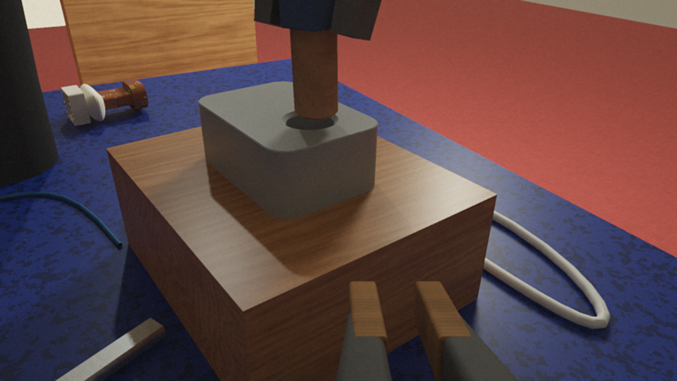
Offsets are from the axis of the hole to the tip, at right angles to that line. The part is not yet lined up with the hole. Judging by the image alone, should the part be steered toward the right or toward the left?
Toward the left
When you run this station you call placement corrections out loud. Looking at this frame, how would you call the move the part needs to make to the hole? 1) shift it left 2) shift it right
1
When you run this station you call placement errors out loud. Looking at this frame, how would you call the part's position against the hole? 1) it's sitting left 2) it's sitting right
2
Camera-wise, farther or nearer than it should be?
Nearer
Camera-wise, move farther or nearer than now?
Farther
